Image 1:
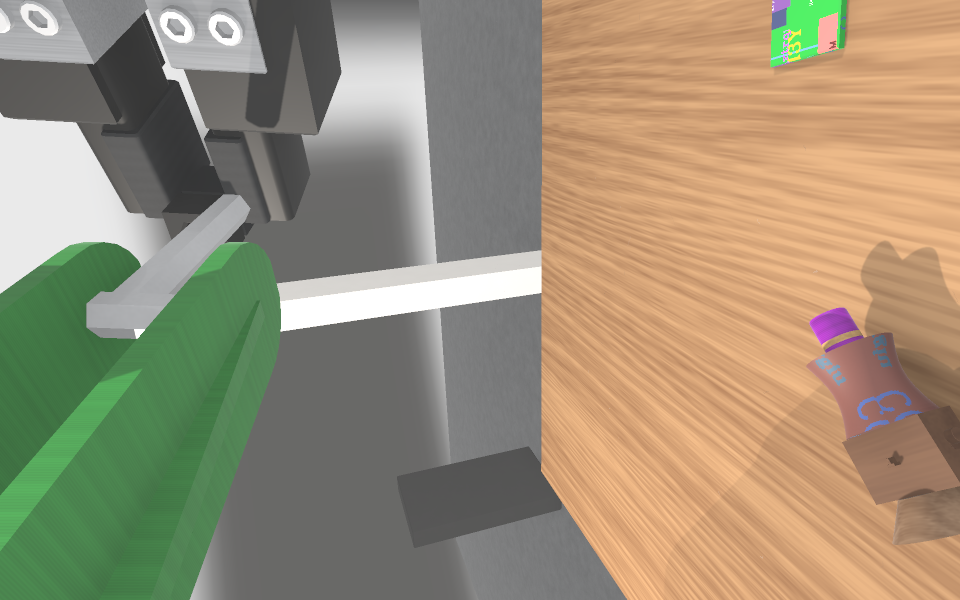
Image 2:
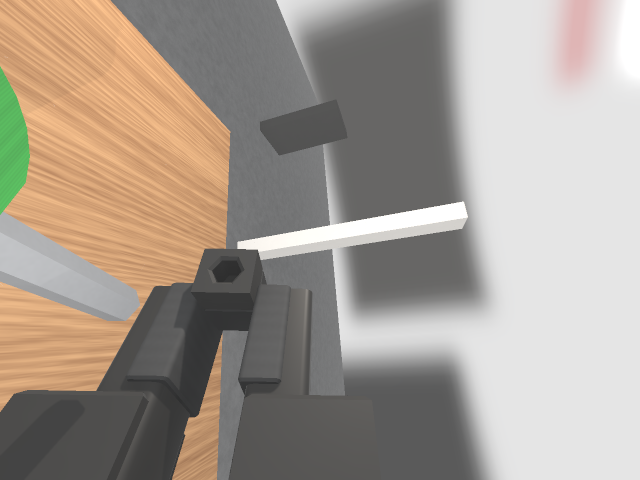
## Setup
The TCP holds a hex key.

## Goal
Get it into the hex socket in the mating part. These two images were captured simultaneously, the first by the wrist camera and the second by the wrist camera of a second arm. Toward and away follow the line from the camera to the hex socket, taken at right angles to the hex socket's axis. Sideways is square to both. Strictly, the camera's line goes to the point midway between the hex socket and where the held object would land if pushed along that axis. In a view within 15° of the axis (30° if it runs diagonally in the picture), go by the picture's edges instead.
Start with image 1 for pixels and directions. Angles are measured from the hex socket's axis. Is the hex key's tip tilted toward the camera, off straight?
No.
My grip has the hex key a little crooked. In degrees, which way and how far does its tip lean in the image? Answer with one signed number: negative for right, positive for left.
-5°
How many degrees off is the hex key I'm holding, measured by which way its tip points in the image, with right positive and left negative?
5°
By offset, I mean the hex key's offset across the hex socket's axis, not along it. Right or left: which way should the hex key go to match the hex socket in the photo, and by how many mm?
Left, 2.5 mm
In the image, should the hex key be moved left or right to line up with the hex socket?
Left
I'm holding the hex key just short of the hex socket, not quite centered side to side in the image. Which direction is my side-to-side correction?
Leftward.
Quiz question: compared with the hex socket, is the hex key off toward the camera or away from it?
Toward it
